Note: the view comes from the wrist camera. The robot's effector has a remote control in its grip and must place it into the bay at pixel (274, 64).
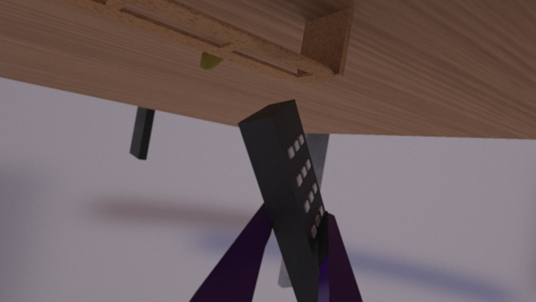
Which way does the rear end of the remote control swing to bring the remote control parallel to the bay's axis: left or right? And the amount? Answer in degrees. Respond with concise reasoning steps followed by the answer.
Leading end at (269, 109)
50 mm back along its center line: (301, 217)
If it were straight, that would be at (248, 231)
The difference has a component of 52.1 px right
At about 2.37 px/mm, that's 52.1 / 2.37 = 22.0 mm
Its rear end leans asin(22.0 / 50) = 26° that way, so its leading end points left
Answer: left, 26°
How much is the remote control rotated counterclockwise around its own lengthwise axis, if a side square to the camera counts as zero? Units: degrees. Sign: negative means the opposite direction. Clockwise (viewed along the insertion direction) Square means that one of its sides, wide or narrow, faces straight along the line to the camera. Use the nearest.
+20
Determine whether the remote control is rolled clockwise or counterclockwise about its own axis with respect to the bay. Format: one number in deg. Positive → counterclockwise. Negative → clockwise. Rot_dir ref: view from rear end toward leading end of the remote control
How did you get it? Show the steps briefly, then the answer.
Across its leading end, its midline runs from (254, 112) to (284, 106)
Matched to the bay, that would run from (261, 109) to (277, 109)
So it's rolled about 40° clockwise
Answer: -40
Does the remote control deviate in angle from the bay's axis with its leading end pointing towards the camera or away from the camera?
towards
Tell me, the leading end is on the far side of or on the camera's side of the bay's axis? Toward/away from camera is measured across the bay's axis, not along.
camera's side
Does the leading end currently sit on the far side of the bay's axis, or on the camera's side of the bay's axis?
camera's side
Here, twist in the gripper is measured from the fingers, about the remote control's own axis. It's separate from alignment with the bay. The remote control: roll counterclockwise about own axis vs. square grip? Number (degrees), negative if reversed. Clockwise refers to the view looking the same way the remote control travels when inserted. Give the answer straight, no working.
+13
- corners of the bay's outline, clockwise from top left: (229, 51), (243, 47), (314, 75), (298, 77)
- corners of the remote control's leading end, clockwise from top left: (237, 122), (268, 104), (294, 98), (270, 115)
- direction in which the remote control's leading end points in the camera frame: [-0.22, -0.92, -0.31]
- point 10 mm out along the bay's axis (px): (270, 85)
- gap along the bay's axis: 23.3 mm
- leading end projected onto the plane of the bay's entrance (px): (279, 53)
